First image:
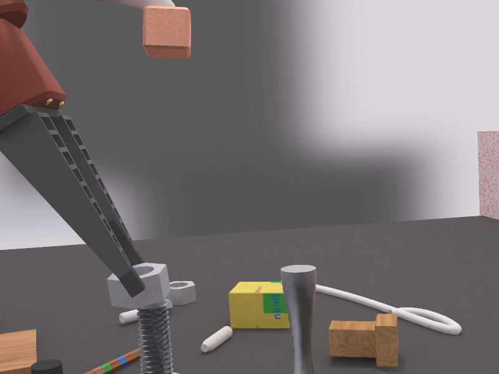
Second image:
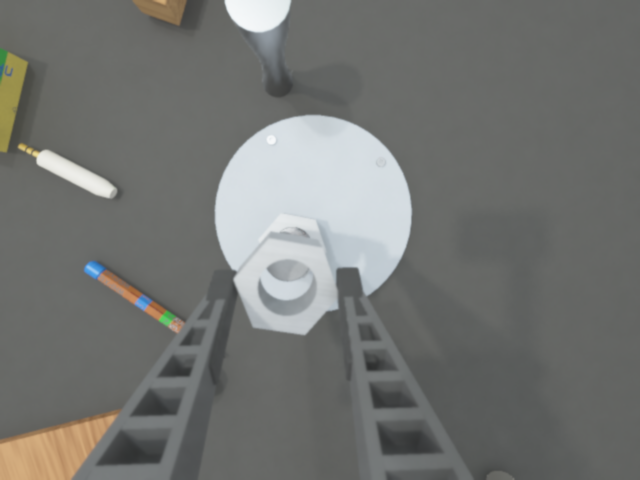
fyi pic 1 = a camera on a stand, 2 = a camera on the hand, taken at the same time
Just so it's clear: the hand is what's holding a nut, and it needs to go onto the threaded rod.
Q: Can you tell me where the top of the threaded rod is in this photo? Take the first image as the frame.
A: [152, 303]
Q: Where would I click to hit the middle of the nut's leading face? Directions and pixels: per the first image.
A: [141, 298]
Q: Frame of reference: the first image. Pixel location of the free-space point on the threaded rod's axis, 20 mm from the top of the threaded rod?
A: [149, 271]
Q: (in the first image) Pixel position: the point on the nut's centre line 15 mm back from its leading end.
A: [137, 274]
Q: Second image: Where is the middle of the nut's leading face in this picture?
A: [286, 274]
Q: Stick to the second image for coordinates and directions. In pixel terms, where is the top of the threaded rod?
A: [287, 258]
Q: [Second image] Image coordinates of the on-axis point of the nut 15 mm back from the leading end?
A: [287, 286]
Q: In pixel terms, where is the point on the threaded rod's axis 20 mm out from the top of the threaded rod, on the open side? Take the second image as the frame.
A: [284, 266]
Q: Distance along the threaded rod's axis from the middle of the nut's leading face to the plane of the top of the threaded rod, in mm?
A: 3.6 mm
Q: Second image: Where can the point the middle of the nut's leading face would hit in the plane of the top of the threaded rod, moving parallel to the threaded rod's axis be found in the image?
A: [287, 273]
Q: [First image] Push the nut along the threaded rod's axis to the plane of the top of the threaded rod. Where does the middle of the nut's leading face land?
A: [142, 304]
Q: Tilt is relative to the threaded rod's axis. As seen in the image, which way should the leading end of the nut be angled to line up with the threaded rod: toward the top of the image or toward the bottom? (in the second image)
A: bottom
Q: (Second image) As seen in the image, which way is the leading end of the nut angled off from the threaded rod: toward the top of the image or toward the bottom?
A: top
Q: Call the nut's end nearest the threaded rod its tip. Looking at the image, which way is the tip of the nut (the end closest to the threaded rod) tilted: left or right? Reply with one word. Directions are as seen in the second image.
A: left
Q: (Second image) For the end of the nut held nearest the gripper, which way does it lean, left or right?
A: right
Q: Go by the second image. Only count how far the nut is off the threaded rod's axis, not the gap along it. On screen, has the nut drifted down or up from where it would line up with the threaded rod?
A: Down
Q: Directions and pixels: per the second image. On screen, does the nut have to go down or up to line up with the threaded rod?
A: Up
